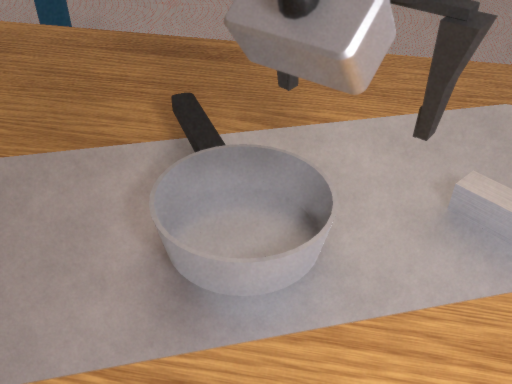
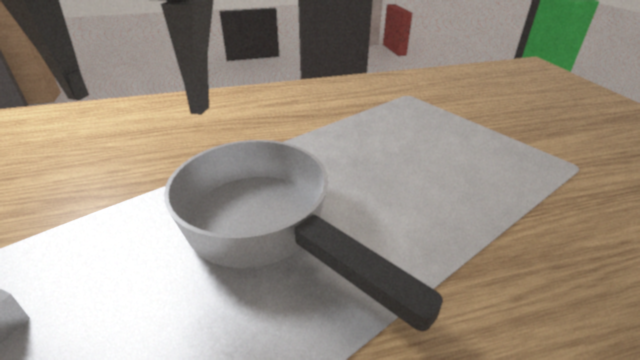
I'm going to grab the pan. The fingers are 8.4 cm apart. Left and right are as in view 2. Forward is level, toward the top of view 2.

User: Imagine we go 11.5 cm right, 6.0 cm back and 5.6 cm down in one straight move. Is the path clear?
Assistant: Yes.
